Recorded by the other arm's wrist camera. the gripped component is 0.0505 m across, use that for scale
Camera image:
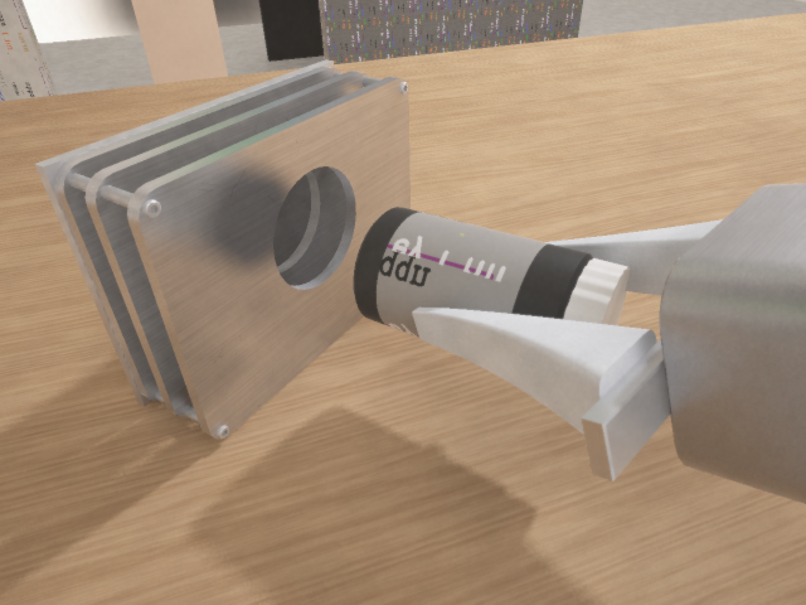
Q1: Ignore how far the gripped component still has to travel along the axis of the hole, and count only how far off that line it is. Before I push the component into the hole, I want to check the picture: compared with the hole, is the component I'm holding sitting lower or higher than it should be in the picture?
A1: lower

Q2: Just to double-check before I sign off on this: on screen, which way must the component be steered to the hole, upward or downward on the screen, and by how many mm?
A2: Upward, 4.9 mm

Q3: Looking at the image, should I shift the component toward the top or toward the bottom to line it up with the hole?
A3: Shift it toward the top of the image.

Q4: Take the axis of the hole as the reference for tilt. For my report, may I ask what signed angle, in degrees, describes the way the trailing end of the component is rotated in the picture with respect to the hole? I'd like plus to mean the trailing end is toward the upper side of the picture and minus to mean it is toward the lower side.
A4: +2°

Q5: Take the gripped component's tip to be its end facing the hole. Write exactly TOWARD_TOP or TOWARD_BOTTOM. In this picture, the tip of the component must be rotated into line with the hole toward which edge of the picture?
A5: TOWARD_TOP

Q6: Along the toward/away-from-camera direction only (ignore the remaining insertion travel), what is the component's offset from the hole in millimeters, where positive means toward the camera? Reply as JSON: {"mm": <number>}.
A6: {"mm": -4.1}

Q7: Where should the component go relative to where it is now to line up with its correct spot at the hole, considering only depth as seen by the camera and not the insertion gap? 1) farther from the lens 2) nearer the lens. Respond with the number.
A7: 2
